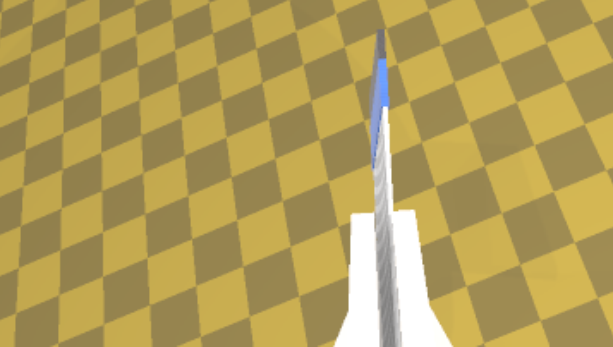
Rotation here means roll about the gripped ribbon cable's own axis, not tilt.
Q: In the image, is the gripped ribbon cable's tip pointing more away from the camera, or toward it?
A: Away
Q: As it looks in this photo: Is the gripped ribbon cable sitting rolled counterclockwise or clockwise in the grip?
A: Clockwise
